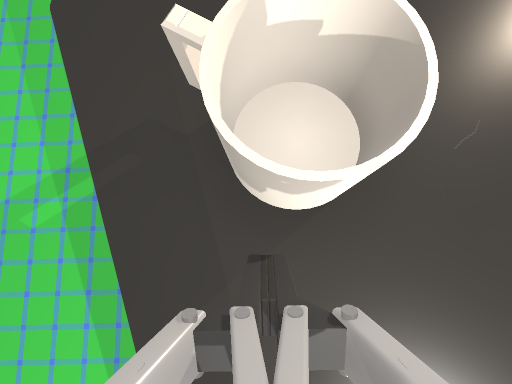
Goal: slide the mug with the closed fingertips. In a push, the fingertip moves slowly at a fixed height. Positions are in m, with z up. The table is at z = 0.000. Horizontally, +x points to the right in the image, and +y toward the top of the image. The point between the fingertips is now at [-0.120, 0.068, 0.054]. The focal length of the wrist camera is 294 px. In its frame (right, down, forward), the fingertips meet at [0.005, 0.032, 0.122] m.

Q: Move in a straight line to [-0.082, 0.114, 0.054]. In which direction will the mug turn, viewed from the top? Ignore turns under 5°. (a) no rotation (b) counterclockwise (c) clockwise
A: b
